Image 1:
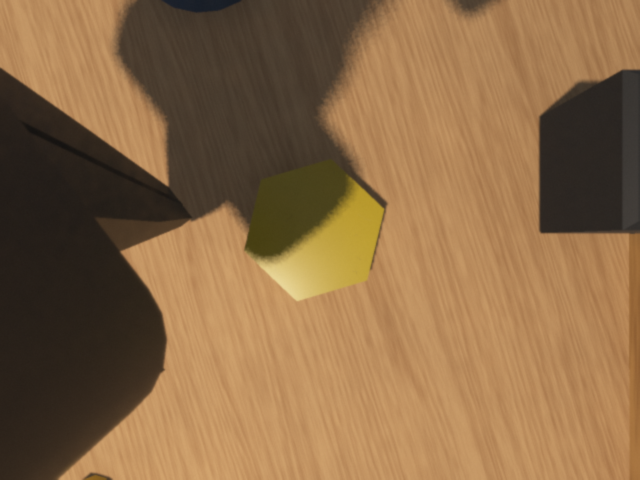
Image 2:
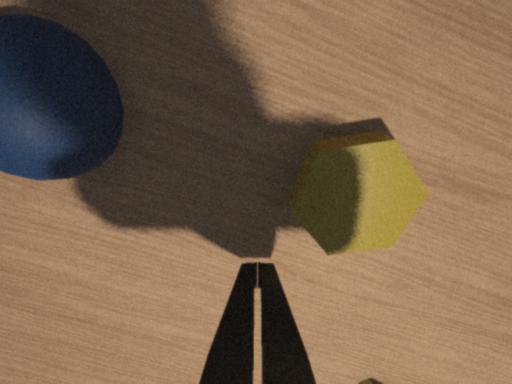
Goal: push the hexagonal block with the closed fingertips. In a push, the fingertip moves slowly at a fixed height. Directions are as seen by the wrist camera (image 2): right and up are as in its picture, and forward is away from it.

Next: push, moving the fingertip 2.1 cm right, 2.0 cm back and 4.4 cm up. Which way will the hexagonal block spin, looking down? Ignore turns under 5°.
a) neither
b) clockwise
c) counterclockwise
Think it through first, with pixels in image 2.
The push goes from (257, 266) to (300, 185).
In image 2, it goes mostly up.
The center of mass is at (353, 194).
The push's line passes left of the center of mass.
Pushing up, left of the center of mass, turns it clockwise.
Answer: b
